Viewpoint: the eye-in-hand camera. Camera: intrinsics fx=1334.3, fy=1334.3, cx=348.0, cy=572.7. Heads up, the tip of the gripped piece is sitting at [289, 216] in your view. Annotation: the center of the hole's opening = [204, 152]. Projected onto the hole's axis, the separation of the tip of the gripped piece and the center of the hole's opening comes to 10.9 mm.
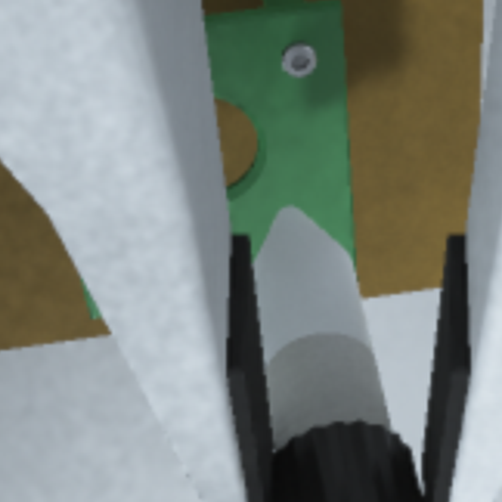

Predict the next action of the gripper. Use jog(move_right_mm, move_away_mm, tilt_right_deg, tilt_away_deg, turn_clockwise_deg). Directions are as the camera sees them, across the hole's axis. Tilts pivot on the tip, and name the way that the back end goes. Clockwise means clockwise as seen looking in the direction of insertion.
jog(-8.7, -3.8, 1, -3, 0)
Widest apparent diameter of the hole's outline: 111 px
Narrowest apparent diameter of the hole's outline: 98 px
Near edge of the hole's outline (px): [193, 102]
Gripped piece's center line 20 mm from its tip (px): [311, 330]
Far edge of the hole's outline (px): [214, 199]
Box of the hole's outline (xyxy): [148, 101, 259, 200]
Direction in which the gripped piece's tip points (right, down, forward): [-0.15, -0.79, 0.59]
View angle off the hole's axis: 32°
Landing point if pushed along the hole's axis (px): [278, 166]
